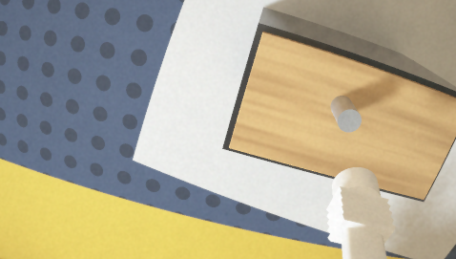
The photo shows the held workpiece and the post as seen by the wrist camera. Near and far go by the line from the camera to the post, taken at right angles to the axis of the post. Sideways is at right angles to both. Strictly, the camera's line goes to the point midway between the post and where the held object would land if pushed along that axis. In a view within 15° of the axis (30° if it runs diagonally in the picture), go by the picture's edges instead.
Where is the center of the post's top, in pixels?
[349, 121]
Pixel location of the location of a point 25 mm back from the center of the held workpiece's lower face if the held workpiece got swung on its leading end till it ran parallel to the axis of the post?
[372, 232]
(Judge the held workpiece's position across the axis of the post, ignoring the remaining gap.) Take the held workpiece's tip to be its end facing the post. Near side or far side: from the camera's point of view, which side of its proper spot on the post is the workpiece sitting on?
Far side
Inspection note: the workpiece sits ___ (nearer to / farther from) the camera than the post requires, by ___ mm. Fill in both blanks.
Farther from, 10.2 mm
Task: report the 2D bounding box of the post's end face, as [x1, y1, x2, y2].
[337, 109, 361, 132]
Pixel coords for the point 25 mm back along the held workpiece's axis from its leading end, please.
[363, 244]
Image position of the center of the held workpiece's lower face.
[354, 184]
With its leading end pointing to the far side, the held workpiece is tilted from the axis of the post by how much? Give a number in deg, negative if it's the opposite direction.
-7
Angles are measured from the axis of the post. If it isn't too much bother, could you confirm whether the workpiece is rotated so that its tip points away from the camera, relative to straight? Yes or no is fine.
No
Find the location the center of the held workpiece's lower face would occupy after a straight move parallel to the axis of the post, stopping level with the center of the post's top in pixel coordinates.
[342, 151]
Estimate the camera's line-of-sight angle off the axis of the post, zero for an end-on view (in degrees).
24°
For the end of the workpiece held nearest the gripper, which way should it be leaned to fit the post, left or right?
right
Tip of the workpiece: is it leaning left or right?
Right.
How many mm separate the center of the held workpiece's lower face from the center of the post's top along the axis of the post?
24.3 mm
